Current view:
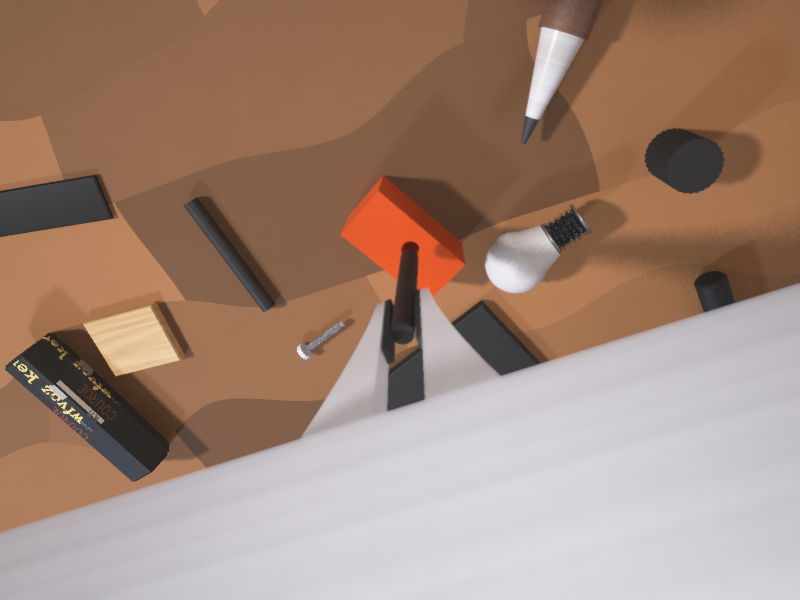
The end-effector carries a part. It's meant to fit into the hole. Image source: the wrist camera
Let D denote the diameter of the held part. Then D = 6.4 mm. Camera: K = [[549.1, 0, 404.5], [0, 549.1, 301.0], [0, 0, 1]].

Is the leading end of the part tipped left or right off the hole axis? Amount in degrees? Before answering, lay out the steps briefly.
Leading end at (409, 258)
50 mm back along its center line: (403, 326)
If it were straight, that would be at (403, 326)
The difference has a component of 0.0 px right
At about 3.72 px/mm, that's 0.0 / 3.72 = 0.0 mm
Its rear end leans asin(0.0 / 50) = 0° that way
So: 0 degrees

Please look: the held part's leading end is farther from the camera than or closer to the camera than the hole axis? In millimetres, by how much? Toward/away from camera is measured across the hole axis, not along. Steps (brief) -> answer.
Leading end at (409, 258), hole at (410, 250)
Gap along the axis ≈ 11.4 mm
Pushed straight in, it lands at (410, 246)
Its miss has a component of 3.5 px closer to the camera
Scale that way ≈ 2.54 px/mm
Offset = 3.5 / 2.54 = 1.4 mm
So: Closer, 1.4 mm

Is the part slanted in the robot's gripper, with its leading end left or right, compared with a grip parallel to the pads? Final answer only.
Right

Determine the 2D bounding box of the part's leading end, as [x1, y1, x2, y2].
[400, 249, 418, 266]

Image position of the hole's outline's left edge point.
(401, 249)

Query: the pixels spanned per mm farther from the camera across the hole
2.5

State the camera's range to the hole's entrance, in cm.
20.4 cm

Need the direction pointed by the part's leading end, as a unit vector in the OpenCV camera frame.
[0.04, -0.44, 0.90]

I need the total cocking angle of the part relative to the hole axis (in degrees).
0 degrees
